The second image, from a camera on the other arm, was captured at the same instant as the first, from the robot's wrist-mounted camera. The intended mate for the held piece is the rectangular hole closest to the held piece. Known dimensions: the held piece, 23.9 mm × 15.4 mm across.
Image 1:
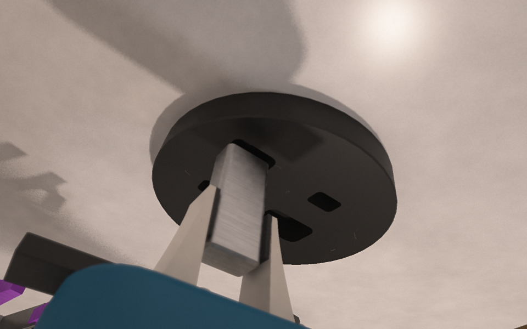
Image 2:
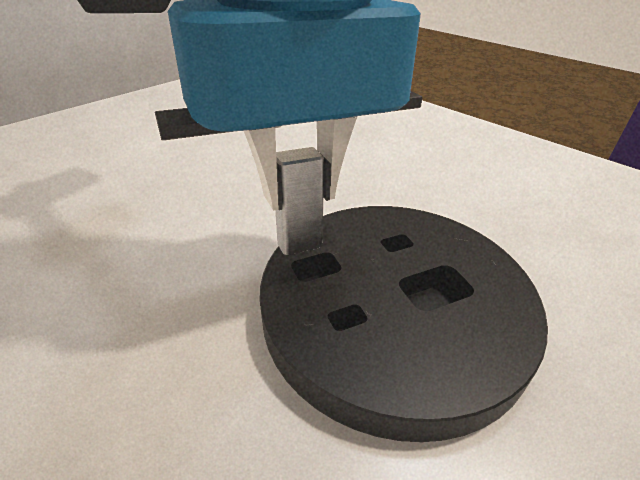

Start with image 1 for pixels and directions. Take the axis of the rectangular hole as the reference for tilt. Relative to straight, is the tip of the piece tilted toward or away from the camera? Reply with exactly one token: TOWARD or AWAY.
AWAY

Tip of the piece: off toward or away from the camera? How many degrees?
Away, 4°

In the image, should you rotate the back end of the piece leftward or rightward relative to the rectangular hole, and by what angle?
Leftward, 4°

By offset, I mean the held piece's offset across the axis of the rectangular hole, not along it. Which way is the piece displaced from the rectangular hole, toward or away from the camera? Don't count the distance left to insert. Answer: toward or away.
toward

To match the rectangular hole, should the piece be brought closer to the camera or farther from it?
Farther

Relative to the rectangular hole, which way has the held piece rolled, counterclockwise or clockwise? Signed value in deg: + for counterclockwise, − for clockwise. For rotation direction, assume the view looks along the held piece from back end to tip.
-1
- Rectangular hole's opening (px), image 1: x=249, y=158
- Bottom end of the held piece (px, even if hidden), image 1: x=242, y=160
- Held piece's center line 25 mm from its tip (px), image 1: x=236, y=199
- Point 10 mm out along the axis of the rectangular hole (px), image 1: x=245, y=171
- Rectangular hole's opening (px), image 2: x=316, y=266
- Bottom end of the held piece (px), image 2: x=300, y=245
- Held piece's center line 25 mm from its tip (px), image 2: x=299, y=207
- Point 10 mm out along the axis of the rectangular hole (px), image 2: x=316, y=253
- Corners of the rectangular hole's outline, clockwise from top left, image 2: x=288, y=262, x=330, y=250, x=344, y=270, x=300, y=283
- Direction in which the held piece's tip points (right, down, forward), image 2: [-0.01, 0.82, 0.57]
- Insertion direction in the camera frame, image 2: [-0.02, 0.77, 0.64]
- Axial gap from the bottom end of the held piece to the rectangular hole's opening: 12 mm
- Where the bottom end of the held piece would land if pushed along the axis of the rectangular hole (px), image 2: x=300, y=260
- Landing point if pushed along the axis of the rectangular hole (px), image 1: x=246, y=144
